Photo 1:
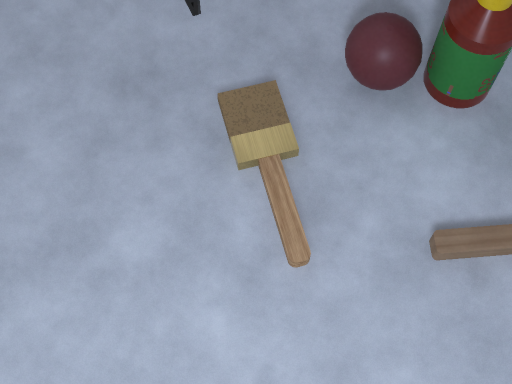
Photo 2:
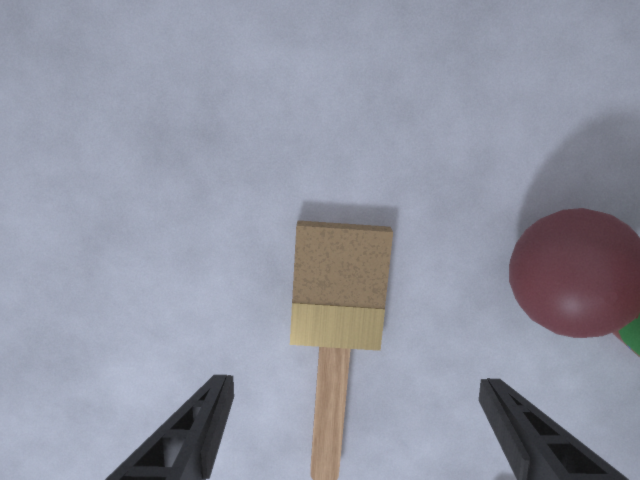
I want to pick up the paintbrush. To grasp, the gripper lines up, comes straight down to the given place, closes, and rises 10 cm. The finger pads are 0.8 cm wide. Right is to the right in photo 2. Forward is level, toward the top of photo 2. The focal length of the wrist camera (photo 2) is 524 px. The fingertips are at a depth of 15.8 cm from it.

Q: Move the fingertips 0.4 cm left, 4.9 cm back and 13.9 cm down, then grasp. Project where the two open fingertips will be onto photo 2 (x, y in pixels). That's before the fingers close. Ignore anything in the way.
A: (271, 330) and (399, 332)

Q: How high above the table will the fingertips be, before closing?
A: 0.8 cm

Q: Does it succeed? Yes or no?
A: Yes
